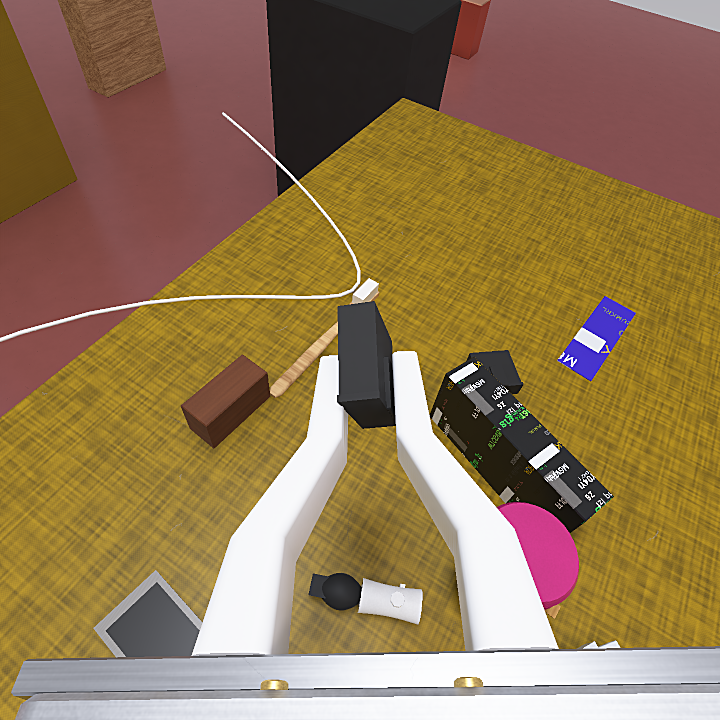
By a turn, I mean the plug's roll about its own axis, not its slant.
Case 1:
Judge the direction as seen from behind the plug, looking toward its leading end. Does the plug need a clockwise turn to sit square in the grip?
Yes
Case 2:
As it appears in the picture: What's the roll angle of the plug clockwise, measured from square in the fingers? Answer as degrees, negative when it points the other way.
-8.5
